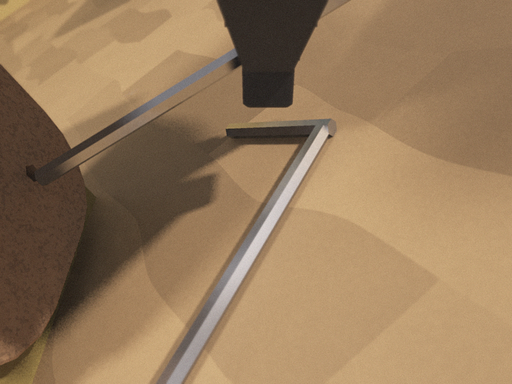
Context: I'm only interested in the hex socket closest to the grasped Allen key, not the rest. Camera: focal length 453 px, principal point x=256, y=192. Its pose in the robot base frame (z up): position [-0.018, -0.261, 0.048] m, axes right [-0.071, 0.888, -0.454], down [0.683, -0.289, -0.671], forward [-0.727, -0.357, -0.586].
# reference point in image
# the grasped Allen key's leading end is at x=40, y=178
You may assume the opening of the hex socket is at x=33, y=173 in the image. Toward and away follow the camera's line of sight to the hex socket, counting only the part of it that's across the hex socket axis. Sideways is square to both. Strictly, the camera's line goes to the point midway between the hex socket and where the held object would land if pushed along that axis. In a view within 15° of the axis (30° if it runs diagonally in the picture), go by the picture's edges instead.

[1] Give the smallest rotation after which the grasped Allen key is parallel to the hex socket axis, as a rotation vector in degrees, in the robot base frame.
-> [-1, 0, -9]
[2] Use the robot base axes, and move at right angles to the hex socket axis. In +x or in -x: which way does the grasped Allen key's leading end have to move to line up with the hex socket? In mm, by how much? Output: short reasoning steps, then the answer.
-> Move down in the image ≈ -1.4 mm, along [0.38, 0.05, -0.92]
Move away from the camera ≈ 2.4 mm, along [-0.91, -0.12, -0.39]
x: -1.4 × 0.38 + 2.4 × -0.91 = -2.7 mm
Final answer: -x, 2.7 mm
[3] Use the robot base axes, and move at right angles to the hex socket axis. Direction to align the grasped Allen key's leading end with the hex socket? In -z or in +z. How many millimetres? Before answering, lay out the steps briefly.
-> Move down in the image ≈ -1.4 mm, along [0.38, 0.05, -0.92]
Move away from the camera ≈ 2.4 mm, along [-0.91, -0.12, -0.39]
z: -1.4 × -0.92 + 2.4 × -0.39 = 0.4 mm
Final answer: +z, 0.4 mm
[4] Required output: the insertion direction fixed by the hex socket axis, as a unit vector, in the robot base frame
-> [0.13, -0.99, 0.00]
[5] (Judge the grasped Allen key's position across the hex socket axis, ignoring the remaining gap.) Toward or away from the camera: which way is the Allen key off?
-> Toward the camera
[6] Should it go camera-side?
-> No.
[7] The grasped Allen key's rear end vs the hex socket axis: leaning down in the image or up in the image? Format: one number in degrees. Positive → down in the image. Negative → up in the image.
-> -4
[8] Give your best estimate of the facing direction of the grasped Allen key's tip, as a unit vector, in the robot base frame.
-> [0.28, -0.96, -0.02]
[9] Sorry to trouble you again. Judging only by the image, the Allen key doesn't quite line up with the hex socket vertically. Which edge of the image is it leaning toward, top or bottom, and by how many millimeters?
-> Bottom, 1.4 mm
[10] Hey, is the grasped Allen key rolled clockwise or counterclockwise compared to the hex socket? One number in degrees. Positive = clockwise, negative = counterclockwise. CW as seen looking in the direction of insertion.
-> 1
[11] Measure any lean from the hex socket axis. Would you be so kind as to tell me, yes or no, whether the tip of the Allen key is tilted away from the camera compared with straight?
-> No
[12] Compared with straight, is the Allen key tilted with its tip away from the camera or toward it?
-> It's tilted with its tip toward the camera.
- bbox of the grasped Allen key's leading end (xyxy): [33, 171, 46, 186]
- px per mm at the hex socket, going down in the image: 5.7
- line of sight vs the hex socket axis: 52°
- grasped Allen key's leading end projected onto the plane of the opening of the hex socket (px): x=29, y=184
